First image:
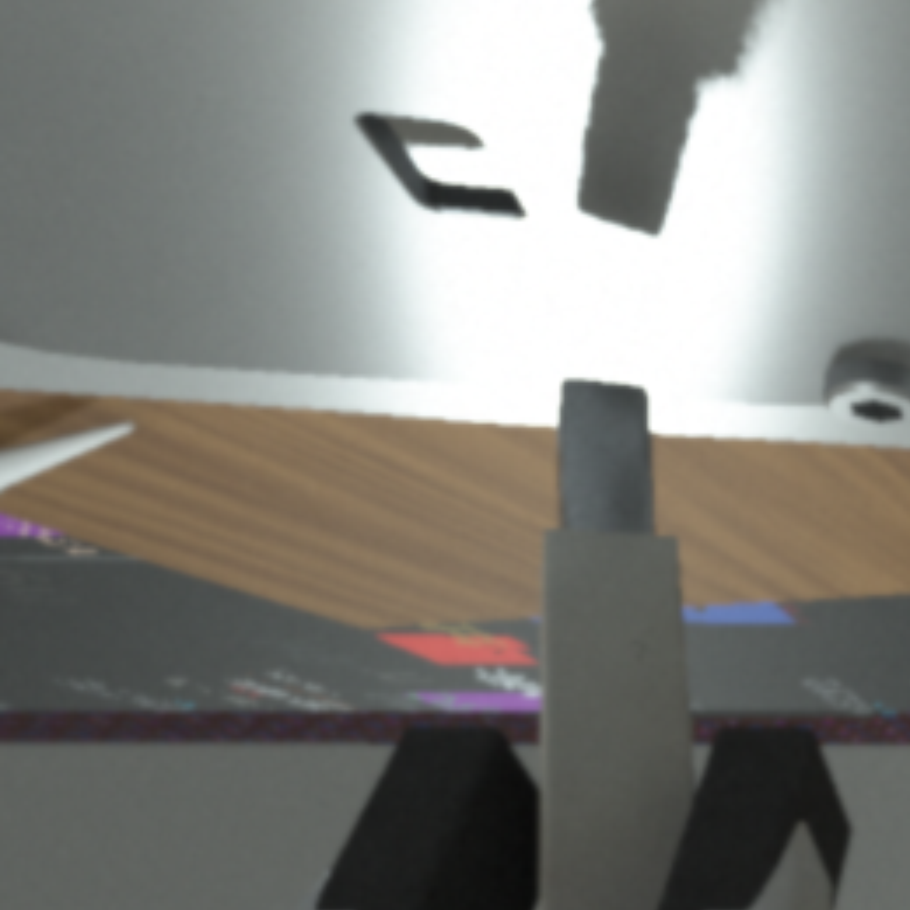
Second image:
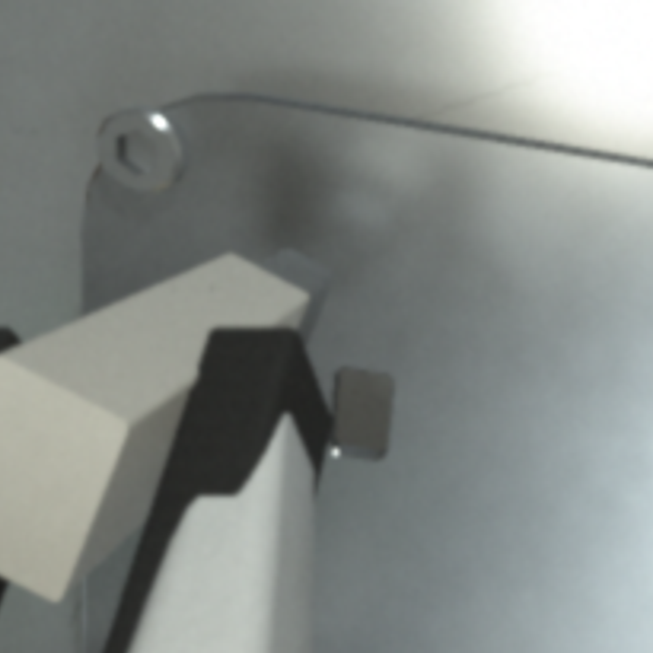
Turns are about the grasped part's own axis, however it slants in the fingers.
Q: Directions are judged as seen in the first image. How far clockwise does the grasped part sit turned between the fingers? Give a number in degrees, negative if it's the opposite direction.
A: 28
